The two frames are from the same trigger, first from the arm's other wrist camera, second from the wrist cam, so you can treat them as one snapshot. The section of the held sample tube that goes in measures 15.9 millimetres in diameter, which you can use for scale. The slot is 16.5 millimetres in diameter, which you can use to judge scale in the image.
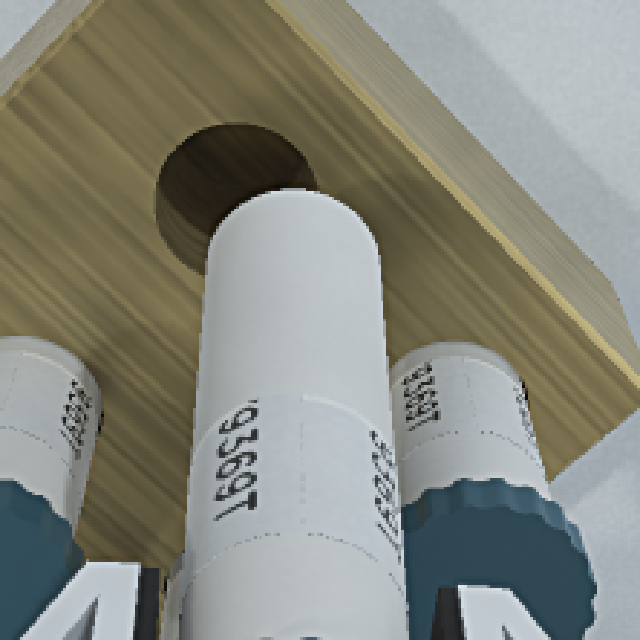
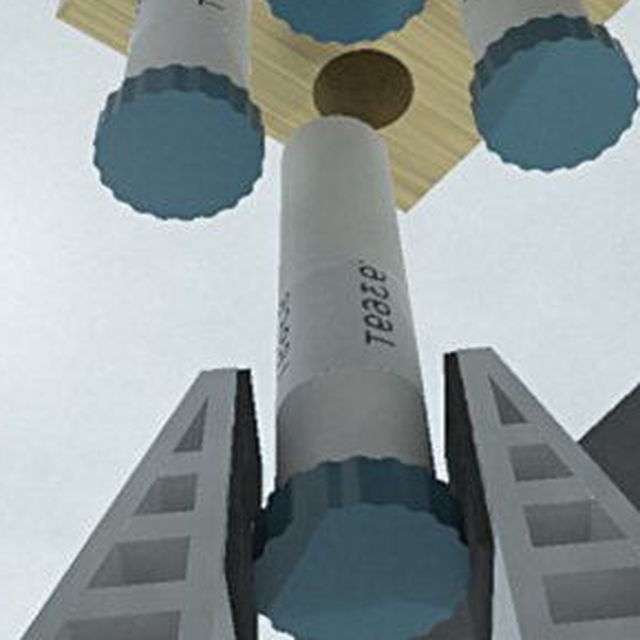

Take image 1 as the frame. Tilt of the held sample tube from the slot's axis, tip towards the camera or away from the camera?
towards
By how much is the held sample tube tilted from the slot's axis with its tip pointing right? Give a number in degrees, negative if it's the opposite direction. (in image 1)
-1
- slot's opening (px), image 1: (236, 204)
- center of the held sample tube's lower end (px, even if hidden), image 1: (292, 264)
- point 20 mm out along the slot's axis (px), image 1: (230, 276)
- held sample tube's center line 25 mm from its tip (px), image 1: (293, 410)
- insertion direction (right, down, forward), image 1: [0.00, -0.49, 0.87]
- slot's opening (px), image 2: (363, 91)
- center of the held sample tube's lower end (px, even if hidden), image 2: (334, 159)
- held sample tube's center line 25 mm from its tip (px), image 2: (341, 262)
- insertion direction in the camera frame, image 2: [-0.10, -0.59, 0.80]
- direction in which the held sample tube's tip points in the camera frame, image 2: [-0.09, -0.48, 0.87]
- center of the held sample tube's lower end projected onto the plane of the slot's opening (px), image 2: (328, 95)
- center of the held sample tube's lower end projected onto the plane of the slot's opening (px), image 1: (293, 206)
